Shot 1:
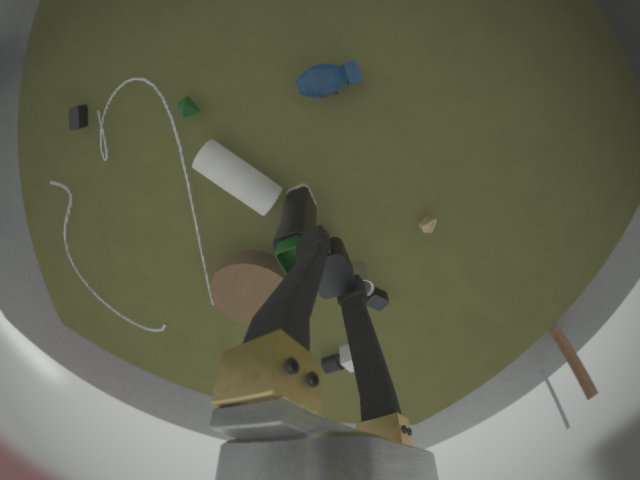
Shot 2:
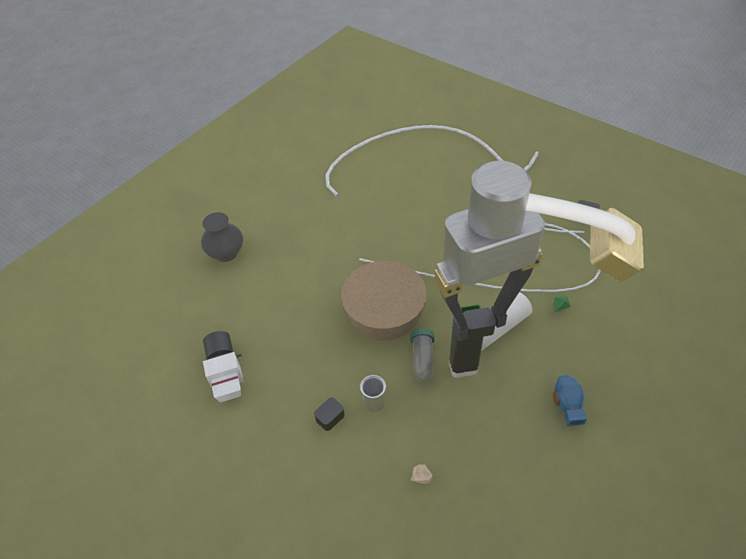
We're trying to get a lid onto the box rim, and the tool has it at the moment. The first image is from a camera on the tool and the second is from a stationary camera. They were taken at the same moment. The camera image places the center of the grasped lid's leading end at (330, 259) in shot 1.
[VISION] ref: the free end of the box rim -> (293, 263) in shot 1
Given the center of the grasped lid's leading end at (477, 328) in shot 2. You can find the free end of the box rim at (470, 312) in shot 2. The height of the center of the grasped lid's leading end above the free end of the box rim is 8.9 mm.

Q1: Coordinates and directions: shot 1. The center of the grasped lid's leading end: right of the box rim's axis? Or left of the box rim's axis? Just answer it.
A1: right

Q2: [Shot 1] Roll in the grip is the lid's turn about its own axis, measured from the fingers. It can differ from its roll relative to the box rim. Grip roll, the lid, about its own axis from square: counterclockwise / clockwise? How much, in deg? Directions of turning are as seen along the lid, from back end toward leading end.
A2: clockwise, 11.5°

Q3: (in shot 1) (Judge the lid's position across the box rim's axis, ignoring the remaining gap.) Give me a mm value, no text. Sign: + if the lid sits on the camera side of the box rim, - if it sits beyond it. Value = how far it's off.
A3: 11.1

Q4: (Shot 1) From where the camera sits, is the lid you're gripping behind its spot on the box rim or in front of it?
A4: In front

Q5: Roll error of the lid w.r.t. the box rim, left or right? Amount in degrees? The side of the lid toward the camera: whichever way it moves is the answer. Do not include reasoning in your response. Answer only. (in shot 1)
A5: left, 0.1°

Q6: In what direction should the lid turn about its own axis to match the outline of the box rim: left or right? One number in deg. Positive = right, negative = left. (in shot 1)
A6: 0.1
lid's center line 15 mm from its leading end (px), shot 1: (331, 274)
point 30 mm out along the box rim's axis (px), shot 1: (289, 294)
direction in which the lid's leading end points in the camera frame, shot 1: [0.00, -0.53, 0.85]
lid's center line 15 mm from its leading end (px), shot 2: (479, 319)
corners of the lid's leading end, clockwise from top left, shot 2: (460, 321), (489, 316), (495, 334), (466, 339)
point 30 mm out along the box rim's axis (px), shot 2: (472, 295)
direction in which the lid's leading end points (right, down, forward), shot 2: [0.05, 0.62, 0.78]
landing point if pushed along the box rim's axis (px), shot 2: (477, 333)
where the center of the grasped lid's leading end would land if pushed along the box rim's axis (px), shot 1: (329, 251)
